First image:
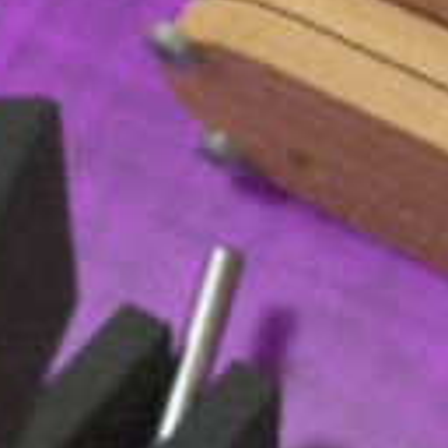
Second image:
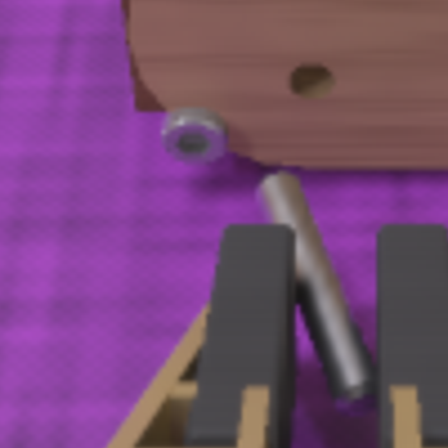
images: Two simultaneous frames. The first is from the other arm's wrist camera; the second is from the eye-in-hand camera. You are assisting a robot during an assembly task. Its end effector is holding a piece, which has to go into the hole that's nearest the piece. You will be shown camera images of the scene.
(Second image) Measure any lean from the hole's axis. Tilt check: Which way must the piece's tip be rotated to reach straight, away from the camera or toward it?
The tip must be rotated 2° toward the camera.

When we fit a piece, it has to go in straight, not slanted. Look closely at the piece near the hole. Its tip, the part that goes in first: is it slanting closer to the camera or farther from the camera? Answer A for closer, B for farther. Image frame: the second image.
B

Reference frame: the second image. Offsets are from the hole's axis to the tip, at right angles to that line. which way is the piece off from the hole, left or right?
left

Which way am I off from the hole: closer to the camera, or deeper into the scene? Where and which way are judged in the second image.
Deeper into the scene.

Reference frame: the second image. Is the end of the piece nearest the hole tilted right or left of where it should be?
left

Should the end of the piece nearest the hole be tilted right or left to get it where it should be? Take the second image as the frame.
right
